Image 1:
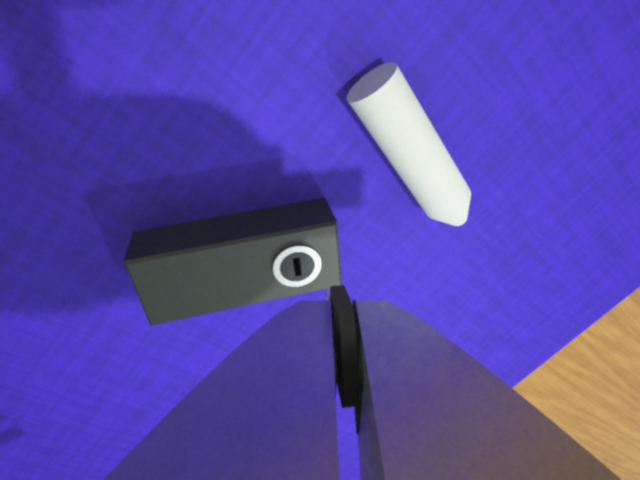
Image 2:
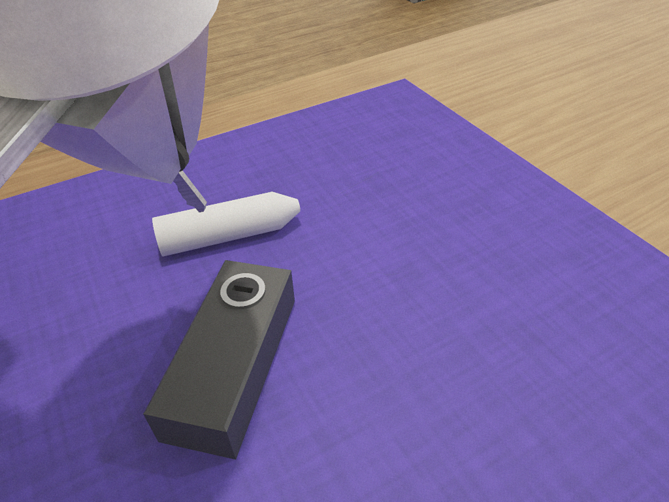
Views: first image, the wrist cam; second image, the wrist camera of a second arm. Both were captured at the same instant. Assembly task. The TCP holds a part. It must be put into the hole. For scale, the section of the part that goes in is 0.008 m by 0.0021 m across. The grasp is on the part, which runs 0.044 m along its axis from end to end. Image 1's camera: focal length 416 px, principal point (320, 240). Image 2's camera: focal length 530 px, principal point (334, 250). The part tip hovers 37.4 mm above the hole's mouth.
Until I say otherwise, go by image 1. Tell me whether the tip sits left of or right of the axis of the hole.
right

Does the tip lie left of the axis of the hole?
no

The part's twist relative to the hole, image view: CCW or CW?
CW

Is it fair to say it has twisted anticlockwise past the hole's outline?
No

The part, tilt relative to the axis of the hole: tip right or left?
right

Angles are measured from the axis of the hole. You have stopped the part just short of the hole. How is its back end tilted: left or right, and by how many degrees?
Left, 2°

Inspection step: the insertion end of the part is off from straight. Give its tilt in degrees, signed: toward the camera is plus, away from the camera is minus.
-22°

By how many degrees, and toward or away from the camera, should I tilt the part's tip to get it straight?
22 degrees, toward the camera.

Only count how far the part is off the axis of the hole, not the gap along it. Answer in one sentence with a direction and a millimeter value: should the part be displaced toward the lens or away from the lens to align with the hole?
It should be displaced 12 mm away from the lens.

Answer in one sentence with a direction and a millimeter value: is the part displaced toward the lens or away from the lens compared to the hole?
It is displaced 12 mm toward the lens.
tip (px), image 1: (329, 297)
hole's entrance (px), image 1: (297, 266)
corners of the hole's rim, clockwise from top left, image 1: (292, 258), (299, 257), (302, 275), (295, 276)
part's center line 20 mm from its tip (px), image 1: (336, 322)
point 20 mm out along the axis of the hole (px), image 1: (306, 298)
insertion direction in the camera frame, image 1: [-0.21, -0.50, 0.84]
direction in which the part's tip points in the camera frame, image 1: [-0.07, -0.18, 0.98]
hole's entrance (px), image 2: (242, 289)
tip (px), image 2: (202, 210)
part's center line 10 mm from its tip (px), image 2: (187, 191)
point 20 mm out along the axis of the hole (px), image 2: (235, 256)
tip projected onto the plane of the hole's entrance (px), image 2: (218, 275)
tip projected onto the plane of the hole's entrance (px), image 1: (307, 236)
